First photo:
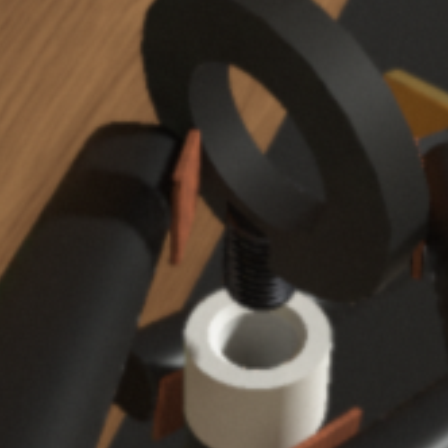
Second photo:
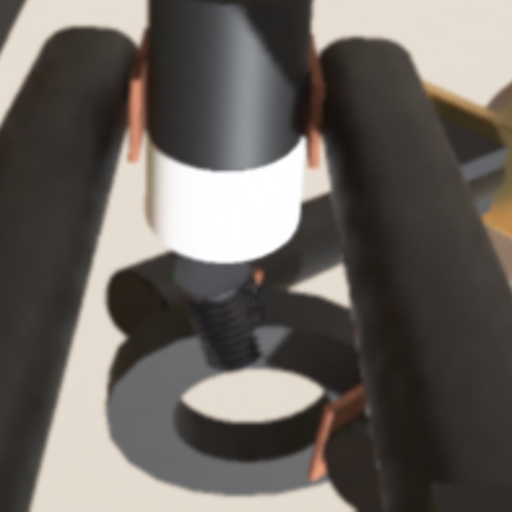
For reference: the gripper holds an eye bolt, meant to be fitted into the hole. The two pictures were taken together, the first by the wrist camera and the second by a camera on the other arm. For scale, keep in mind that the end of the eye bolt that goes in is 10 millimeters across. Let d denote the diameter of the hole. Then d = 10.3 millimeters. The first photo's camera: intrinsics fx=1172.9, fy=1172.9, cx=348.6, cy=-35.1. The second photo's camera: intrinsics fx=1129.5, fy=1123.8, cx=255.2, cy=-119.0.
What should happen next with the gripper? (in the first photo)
Swing the eye bolt's tail end 17° to the far side, pivoting on its tip. Shift the eye bolt 1.5 mm to the near side. Then slide it straight in.
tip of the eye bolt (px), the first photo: (261, 278)
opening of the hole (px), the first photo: (258, 333)
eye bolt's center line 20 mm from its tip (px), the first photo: (270, 183)
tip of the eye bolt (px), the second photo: (211, 264)
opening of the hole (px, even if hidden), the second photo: (221, 208)
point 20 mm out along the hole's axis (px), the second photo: (216, 334)
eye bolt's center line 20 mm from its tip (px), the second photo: (241, 359)
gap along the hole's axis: 7.6 mm
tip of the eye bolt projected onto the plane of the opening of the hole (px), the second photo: (213, 214)
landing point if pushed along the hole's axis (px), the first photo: (259, 324)
